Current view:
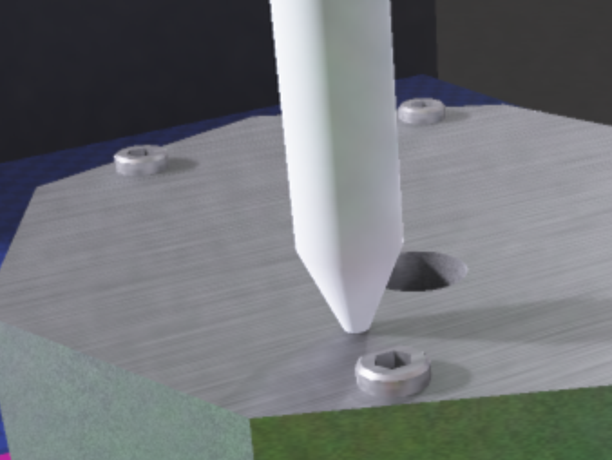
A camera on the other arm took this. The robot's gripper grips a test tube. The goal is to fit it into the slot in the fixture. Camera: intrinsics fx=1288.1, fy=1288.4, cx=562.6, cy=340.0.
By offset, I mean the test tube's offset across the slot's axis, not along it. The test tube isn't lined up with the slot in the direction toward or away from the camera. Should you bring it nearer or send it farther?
Farther
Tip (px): (356, 326)
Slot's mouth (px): (416, 270)
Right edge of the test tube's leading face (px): (369, 326)
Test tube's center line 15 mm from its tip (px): (344, 176)
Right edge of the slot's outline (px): (467, 268)
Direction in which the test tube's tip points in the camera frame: [-0.01, 0.87, 0.49]
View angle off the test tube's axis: 61°
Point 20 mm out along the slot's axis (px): (408, 79)
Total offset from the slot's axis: 1.43 cm
